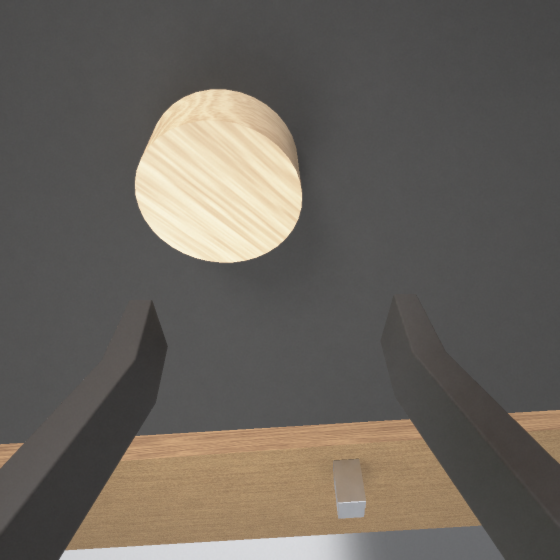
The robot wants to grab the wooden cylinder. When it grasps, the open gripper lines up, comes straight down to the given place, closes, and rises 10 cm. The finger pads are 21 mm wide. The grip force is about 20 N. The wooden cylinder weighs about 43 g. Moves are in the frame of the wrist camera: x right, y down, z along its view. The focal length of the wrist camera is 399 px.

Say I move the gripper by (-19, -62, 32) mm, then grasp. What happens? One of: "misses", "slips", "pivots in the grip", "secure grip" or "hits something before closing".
secure grip
